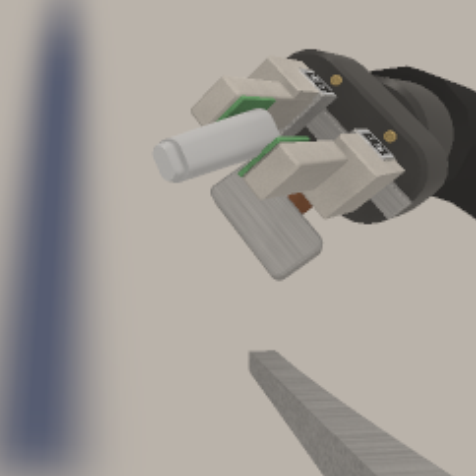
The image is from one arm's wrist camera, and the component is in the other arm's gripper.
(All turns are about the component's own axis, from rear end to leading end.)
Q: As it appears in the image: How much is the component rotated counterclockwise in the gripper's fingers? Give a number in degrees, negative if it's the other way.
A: -18.8
